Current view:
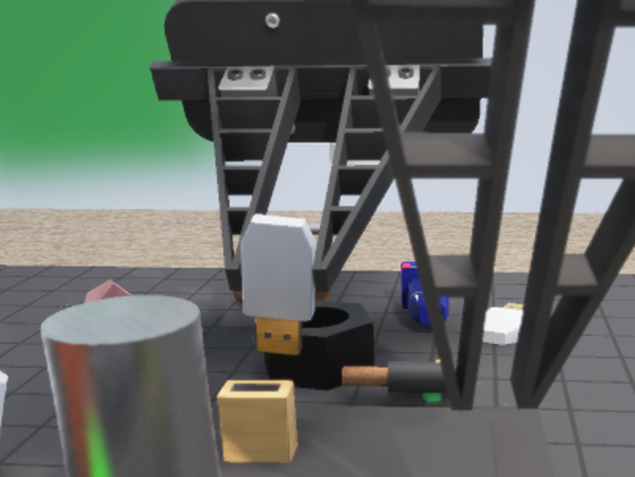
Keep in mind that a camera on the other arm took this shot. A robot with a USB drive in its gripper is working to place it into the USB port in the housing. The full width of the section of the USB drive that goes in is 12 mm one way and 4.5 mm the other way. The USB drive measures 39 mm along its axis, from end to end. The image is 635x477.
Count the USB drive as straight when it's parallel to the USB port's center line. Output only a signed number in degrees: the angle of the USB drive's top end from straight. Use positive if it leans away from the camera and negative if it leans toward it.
-11
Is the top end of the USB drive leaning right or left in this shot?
Right.
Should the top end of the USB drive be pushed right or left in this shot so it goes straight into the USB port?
Left.
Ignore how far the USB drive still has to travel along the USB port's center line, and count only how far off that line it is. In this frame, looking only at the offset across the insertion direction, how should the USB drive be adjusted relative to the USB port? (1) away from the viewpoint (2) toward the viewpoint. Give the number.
2
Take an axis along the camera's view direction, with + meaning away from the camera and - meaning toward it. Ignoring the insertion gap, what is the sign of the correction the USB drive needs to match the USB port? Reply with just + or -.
-
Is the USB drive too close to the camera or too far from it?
Too far
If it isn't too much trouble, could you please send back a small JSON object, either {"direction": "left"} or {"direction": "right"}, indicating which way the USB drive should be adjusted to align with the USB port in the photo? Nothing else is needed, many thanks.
{"direction": "left"}
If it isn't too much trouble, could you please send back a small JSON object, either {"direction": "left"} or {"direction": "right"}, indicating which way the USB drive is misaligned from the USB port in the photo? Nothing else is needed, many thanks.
{"direction": "right"}
